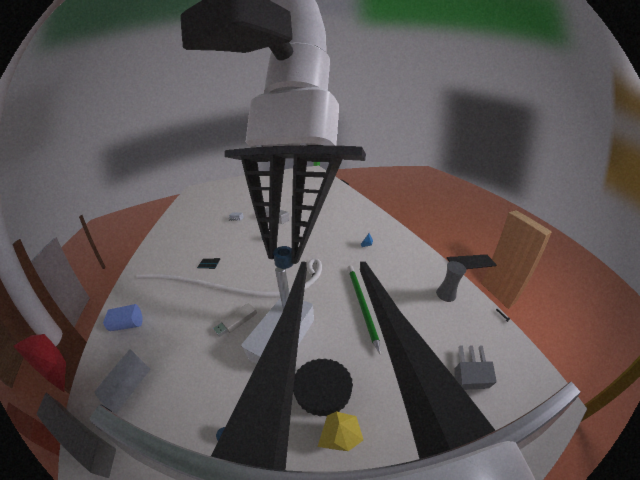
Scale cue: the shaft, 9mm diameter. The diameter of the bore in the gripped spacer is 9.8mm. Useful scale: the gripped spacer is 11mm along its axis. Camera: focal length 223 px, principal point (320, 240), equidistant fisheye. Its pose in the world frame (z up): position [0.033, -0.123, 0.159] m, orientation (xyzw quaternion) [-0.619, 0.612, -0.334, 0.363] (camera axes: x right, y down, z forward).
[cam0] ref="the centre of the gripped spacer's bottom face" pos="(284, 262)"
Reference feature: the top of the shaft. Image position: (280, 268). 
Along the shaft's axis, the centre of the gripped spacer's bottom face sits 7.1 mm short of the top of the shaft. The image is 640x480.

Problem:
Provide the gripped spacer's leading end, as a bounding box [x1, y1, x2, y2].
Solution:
[274, 256, 294, 269]
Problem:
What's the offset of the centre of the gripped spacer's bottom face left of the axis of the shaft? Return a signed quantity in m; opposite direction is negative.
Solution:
-0.0040
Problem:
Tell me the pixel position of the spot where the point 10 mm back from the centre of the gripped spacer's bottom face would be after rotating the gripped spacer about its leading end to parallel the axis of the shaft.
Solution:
(282, 252)
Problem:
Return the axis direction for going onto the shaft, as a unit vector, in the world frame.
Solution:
[0.00, 0.00, -1.00]
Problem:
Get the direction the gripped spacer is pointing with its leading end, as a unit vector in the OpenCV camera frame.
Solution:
[-0.06, 0.82, 0.57]
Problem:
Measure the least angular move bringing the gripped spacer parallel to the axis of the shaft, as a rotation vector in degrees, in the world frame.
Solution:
[-5, 4, 0]
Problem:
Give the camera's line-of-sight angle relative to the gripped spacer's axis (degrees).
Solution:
49
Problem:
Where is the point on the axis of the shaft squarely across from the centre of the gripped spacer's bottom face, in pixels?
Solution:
(279, 261)
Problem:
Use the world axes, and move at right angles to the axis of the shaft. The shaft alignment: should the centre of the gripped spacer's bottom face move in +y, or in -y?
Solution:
+y
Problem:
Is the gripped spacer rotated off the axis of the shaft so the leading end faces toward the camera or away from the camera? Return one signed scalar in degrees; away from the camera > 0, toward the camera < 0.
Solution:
+5
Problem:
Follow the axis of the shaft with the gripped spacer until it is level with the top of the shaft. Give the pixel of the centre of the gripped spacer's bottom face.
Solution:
(285, 269)
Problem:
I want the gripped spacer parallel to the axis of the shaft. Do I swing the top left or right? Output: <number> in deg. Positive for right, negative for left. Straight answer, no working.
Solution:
-4
